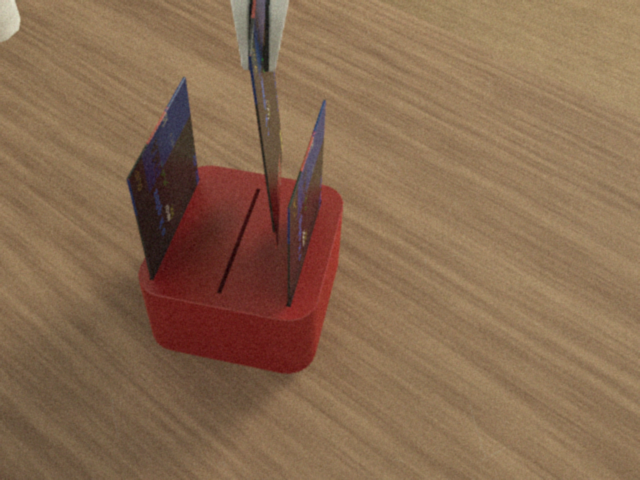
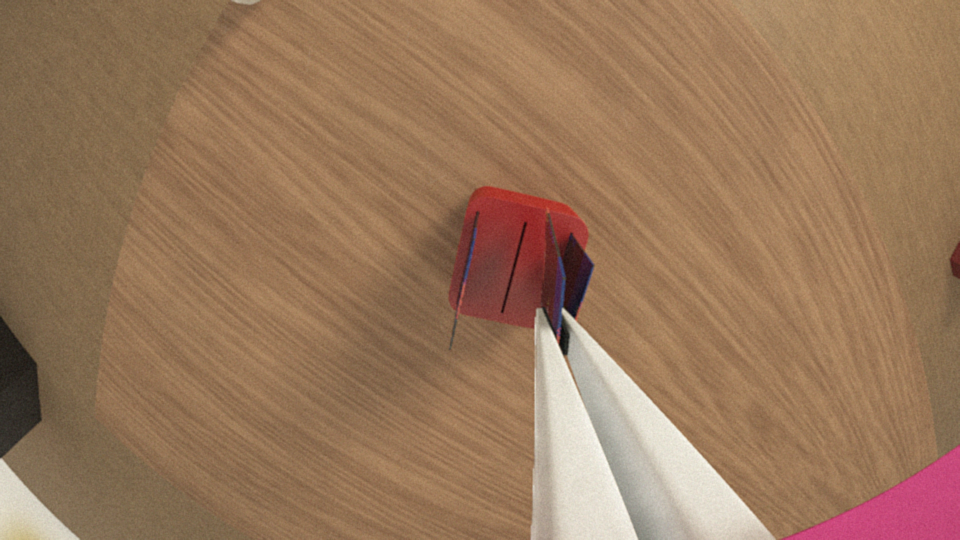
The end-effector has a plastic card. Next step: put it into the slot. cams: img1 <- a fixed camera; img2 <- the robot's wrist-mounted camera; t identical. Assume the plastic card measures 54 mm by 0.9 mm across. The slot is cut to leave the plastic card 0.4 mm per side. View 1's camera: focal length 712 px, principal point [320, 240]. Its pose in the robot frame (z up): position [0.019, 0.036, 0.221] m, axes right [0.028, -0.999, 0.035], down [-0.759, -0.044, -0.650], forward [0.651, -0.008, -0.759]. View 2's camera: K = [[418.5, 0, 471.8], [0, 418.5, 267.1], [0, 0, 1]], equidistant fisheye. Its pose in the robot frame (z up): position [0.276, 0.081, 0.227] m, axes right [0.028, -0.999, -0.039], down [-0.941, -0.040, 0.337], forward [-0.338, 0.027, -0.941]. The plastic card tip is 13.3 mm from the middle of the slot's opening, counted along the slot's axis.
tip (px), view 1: [279, 194]
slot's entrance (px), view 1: [240, 237]
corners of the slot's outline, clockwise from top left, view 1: [256, 189], [260, 190], [221, 292], [217, 291]
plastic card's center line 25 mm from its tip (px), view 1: [273, 147]
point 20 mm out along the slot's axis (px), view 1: [237, 202]
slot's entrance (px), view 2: [513, 269]
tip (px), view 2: [544, 258]
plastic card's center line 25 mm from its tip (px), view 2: [547, 278]
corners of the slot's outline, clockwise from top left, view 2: [523, 222], [527, 223], [503, 312], [500, 312]
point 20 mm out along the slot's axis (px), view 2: [515, 282]
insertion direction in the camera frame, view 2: [0.04, -0.34, 0.94]
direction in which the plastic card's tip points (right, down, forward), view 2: [0.11, -0.38, 0.92]
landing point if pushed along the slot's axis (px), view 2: [541, 250]
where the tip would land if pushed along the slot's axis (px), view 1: [279, 217]
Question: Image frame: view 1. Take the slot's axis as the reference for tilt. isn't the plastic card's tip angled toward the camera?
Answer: no
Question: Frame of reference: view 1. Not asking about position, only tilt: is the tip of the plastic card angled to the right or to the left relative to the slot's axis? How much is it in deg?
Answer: right, 4.3°
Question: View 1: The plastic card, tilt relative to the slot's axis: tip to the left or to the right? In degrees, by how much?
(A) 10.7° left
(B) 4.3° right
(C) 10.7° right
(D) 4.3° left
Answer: B
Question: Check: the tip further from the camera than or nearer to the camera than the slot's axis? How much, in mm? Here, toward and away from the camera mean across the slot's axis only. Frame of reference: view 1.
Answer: further, 9.5 mm
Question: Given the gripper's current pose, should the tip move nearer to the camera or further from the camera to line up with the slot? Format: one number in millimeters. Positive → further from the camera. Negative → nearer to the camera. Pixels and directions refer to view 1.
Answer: -9.5
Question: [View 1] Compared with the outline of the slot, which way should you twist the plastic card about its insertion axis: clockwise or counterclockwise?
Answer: Twist it clockwise.
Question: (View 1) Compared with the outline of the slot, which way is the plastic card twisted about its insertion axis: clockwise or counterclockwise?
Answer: It's twisted counterclockwise.
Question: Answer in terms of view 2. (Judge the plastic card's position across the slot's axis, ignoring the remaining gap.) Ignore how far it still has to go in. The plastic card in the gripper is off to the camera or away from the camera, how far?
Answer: To the camera, 6.1 mm.
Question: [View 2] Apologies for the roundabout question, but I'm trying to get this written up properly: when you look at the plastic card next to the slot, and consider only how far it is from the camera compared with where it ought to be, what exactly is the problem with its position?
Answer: It's too close to the camera
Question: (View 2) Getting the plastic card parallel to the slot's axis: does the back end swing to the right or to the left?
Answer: right
